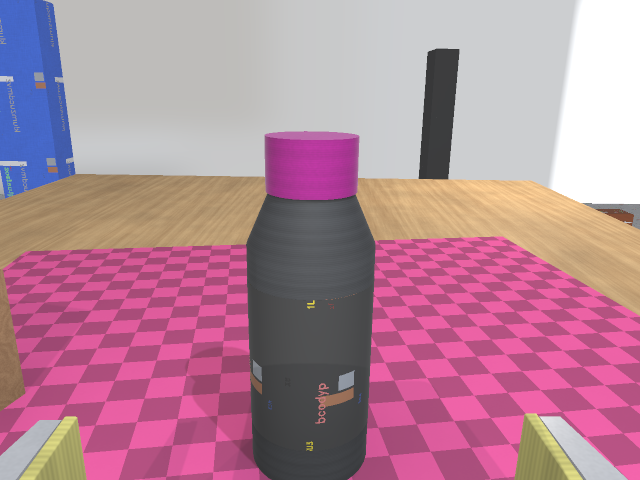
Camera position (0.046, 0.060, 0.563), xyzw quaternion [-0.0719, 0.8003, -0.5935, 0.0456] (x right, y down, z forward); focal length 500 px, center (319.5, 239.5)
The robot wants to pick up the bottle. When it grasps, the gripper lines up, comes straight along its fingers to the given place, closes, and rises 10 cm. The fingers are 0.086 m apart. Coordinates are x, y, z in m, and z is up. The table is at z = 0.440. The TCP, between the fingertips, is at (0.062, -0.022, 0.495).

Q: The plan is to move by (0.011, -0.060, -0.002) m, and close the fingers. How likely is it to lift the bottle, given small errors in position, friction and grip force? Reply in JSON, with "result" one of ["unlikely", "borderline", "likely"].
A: {"result": "borderline"}

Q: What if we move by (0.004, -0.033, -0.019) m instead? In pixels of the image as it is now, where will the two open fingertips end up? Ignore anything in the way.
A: (153, 425) and (468, 423)

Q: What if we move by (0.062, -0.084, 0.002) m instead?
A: (68, 271) and (300, 271)
